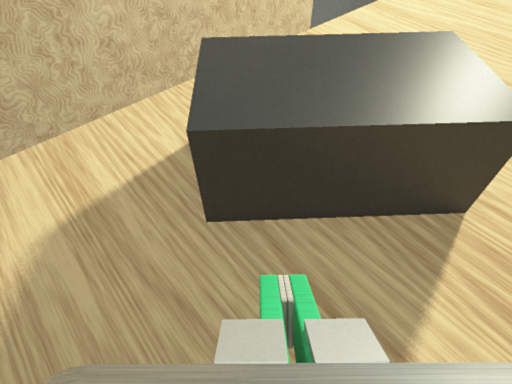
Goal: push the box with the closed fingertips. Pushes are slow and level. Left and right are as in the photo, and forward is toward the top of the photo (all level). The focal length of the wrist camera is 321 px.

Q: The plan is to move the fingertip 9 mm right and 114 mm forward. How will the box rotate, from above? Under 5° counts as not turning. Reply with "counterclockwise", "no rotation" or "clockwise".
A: clockwise

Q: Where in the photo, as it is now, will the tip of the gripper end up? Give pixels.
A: [287, 126]

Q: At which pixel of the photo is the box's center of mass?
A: [332, 124]

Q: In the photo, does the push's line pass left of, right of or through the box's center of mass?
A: Left of it
